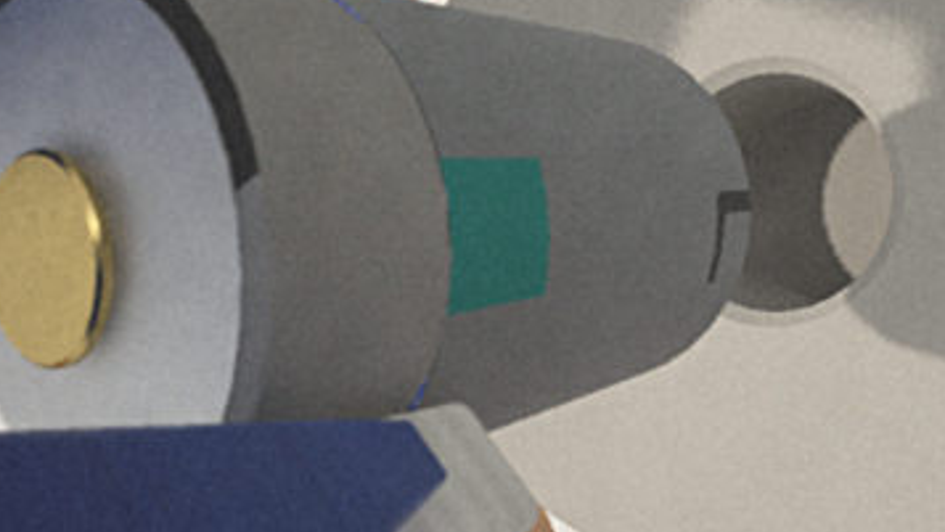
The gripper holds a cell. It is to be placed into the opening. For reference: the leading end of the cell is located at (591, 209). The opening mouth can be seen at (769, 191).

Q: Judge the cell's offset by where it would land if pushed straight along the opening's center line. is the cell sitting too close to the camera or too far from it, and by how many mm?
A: too far from the camera, 2 mm
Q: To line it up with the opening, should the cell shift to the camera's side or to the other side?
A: the camera's side
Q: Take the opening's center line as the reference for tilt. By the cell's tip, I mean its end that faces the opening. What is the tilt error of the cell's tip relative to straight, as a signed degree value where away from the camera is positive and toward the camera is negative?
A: -2°
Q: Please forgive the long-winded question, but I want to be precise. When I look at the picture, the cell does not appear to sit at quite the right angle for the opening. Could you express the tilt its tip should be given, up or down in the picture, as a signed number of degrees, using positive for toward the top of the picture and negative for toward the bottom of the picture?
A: -4°
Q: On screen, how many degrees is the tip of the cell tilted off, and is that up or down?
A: 4°, up
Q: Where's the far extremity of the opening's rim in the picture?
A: (658, 180)
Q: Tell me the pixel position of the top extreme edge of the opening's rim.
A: (782, 70)
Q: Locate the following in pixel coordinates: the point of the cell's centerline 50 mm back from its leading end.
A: (199, 244)
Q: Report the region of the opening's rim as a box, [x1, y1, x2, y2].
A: [657, 71, 888, 312]
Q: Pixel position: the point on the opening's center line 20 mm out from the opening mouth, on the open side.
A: (721, 184)
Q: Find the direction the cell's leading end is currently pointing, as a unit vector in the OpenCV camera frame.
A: [0.34, -0.07, 0.94]
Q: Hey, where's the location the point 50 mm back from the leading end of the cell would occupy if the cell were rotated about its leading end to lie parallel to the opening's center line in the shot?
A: (225, 188)
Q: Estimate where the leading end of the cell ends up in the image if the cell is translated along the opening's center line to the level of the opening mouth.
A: (756, 220)
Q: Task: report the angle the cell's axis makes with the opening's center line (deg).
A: 5 degrees
